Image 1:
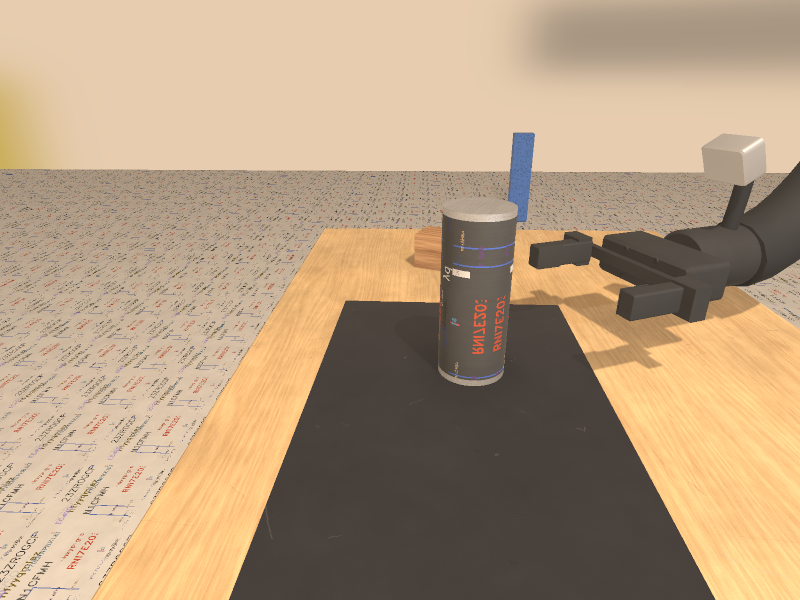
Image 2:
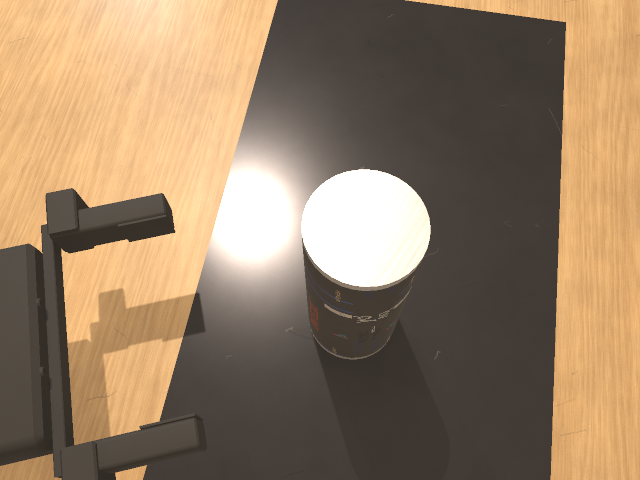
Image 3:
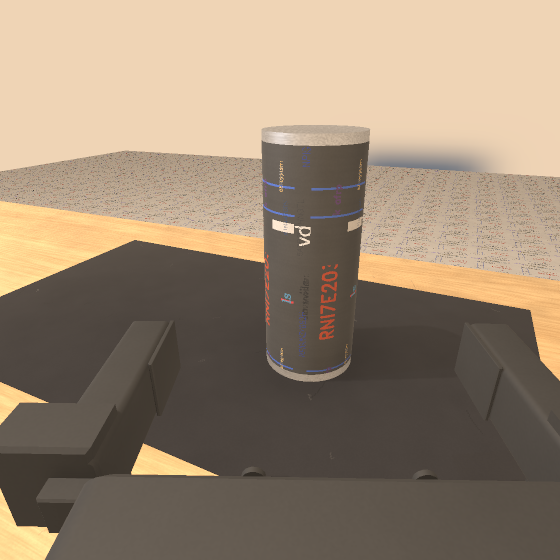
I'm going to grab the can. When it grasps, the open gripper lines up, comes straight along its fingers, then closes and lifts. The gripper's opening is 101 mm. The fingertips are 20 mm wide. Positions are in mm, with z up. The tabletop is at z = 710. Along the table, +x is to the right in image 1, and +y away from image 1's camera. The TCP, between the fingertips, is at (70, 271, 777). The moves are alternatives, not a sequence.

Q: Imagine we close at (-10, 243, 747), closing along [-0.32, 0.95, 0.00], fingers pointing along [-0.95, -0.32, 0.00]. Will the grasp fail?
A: No.

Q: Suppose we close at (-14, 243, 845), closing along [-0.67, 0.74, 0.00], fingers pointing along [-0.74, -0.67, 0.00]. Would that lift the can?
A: Yes

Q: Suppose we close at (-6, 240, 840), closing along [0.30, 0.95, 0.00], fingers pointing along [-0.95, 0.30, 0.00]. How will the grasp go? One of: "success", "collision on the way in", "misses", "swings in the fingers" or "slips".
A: success

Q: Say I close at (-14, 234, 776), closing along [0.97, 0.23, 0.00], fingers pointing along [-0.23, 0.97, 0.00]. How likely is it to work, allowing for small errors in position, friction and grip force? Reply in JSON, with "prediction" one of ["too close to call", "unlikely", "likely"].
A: {"prediction": "too close to call"}

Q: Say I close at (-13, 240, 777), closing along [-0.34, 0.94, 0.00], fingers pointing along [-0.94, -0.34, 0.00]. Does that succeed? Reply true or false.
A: true

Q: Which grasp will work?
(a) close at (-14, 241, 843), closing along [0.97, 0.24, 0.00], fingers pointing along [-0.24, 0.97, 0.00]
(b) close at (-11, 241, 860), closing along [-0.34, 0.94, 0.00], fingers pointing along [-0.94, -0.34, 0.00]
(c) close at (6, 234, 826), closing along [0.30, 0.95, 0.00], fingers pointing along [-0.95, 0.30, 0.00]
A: (a)

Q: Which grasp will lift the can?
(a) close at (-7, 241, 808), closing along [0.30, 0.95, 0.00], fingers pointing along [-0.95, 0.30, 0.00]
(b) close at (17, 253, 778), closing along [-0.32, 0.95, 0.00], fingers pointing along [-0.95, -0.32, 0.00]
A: (a)

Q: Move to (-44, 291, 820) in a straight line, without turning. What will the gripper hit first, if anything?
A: The can

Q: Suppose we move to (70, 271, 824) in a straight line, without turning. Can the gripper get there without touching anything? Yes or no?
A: Yes
